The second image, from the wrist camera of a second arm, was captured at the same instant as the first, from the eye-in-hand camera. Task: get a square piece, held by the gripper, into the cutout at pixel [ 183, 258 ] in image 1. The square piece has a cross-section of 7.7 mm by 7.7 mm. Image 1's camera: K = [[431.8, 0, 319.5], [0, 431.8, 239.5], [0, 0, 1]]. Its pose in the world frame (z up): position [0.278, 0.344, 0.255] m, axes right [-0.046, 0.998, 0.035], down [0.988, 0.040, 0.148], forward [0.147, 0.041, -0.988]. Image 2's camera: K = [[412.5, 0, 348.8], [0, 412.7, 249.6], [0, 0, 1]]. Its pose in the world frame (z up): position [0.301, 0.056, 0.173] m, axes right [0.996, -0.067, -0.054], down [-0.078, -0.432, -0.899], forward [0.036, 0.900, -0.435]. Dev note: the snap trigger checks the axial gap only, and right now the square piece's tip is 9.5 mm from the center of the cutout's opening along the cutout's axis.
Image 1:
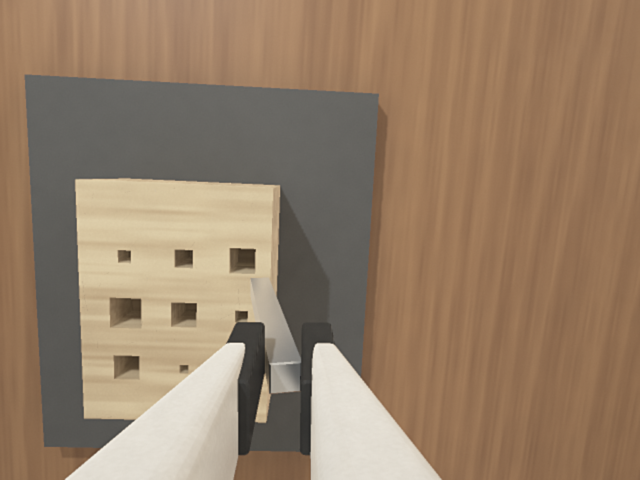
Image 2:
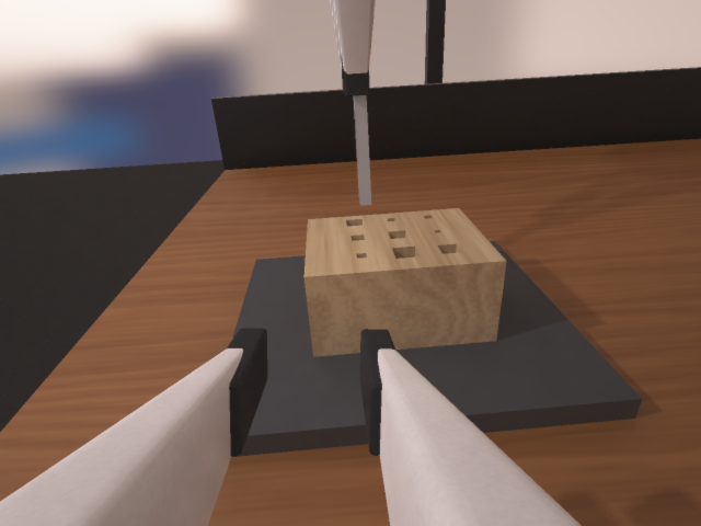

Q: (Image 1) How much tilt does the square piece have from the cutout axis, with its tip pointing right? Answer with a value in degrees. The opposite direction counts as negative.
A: -10
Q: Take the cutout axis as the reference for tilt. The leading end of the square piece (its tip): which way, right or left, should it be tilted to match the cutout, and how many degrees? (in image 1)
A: Right, 10°
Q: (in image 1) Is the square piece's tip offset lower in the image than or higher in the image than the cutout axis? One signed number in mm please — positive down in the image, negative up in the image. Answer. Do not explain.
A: +10.3
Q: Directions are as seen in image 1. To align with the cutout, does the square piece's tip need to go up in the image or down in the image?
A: up
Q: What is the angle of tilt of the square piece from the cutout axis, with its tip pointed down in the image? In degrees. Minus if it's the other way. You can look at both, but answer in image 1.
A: -1
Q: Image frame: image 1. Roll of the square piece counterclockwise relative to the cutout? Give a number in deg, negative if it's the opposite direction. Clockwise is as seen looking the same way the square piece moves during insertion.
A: +1
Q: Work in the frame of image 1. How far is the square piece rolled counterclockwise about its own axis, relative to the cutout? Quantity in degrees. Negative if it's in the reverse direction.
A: +1
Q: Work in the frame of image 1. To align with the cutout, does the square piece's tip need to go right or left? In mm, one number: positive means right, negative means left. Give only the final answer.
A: -33.8
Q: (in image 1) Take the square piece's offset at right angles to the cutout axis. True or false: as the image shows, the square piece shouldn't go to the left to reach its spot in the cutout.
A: False
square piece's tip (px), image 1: [259, 286]
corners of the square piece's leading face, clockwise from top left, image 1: [250, 277], [268, 277], [268, 294], [250, 295]
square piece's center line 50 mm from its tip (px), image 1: [271, 328]
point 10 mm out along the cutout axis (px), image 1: [177, 263]
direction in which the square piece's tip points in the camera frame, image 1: [-0.21, -0.16, 0.97]
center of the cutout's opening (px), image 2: [357, 237]
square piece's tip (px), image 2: [365, 204]
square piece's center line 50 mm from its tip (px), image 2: [361, 129]
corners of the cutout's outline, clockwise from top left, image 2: [350, 235], [363, 234], [364, 239], [351, 240]
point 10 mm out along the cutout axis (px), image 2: [357, 222]
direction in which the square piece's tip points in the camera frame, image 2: [0.06, 0.96, 0.27]
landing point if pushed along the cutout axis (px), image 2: [365, 217]
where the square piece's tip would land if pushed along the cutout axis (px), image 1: [261, 281]
